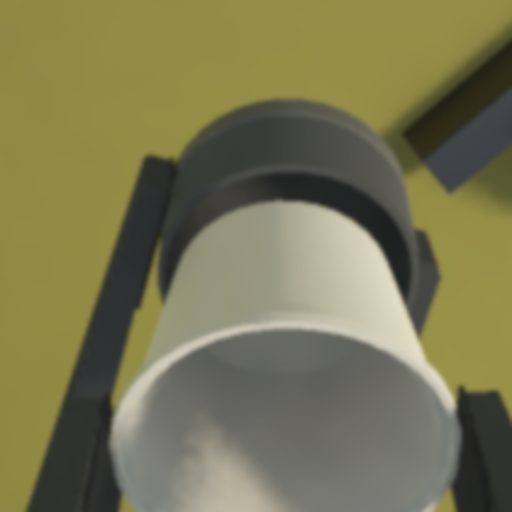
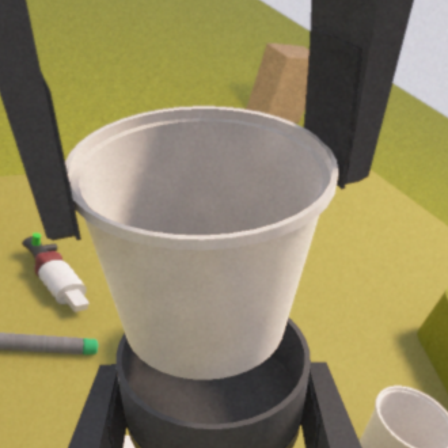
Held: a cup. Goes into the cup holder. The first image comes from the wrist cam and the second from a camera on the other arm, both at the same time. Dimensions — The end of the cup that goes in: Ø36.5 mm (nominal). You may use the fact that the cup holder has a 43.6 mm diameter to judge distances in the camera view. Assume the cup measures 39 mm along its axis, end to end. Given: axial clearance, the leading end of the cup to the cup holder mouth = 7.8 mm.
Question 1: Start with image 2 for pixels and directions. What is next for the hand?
It's lined up and straight, so slide it straight in.
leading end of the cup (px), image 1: [282, 294]
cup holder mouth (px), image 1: [288, 280]
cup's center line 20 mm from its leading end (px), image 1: [284, 372]
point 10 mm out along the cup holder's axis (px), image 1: [289, 315]
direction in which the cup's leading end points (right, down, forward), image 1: [-0.02, -0.69, 0.73]
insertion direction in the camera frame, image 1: [-0.02, -0.69, 0.73]
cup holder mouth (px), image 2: [213, 352]
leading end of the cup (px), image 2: [204, 322]
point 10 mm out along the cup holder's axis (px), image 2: [212, 321]
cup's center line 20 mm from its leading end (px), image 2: [202, 248]
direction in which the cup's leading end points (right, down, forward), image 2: [0.00, 0.68, 0.73]
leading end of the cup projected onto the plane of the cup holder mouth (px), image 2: [205, 346]
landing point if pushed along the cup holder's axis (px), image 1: [282, 268]
